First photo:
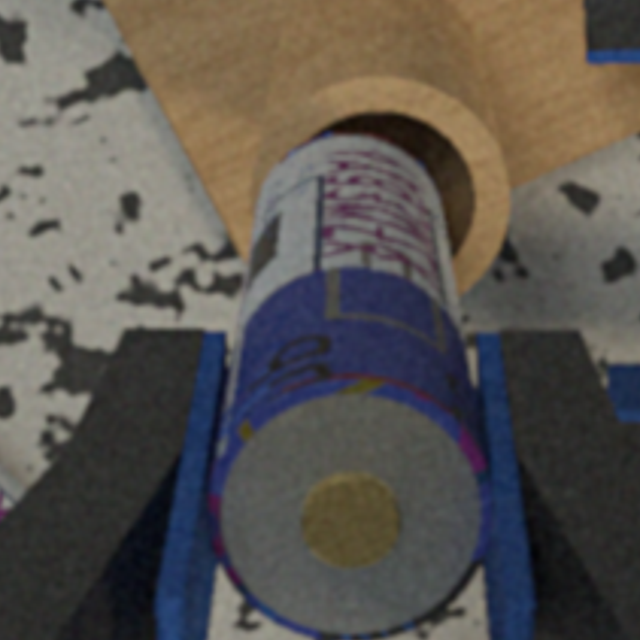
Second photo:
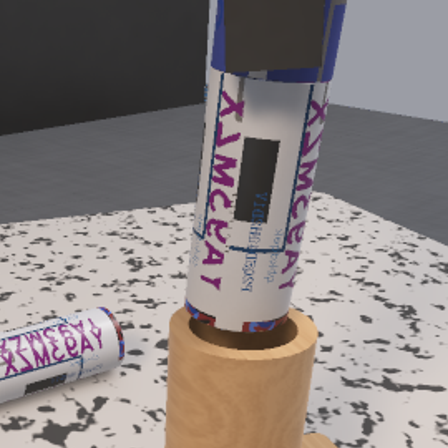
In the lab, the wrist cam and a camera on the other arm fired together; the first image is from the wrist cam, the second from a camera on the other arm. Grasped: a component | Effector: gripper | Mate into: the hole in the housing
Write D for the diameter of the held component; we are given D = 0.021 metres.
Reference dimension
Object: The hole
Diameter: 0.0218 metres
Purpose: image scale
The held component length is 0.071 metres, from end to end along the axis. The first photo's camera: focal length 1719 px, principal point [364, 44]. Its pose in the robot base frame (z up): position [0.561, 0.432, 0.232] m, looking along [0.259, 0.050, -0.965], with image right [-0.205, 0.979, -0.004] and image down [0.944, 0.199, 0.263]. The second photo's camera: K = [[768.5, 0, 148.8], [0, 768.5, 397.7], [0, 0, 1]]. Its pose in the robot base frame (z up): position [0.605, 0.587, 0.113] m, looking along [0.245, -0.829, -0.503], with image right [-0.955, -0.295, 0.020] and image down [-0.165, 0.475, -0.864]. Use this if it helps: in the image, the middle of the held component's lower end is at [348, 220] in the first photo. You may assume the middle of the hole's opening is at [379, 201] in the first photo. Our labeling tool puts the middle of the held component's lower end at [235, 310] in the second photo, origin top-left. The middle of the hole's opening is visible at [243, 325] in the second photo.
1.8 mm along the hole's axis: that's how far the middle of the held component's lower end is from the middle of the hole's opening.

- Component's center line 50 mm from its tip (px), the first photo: [350, 403]
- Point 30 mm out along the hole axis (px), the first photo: [381, 311]
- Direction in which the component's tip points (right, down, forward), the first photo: [-0.01, -0.21, 0.98]
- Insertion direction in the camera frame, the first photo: [0.00, -0.26, 0.96]
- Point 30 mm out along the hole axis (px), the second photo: [256, 174]
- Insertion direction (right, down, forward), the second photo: [-0.02, 0.86, 0.50]
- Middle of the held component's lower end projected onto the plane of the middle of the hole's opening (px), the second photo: [235, 318]
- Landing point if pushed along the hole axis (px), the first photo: [348, 214]
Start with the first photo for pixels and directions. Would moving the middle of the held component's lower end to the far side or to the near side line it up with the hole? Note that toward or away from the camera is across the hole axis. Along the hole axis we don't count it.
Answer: Near side
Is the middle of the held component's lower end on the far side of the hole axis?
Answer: Yes
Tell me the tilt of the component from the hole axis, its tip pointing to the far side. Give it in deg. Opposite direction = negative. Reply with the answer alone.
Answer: +3
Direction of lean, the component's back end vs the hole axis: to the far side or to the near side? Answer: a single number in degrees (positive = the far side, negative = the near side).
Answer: -3
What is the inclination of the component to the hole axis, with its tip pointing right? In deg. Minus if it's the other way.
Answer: -1
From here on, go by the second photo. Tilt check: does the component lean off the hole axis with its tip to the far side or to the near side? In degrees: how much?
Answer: Far side, 1°
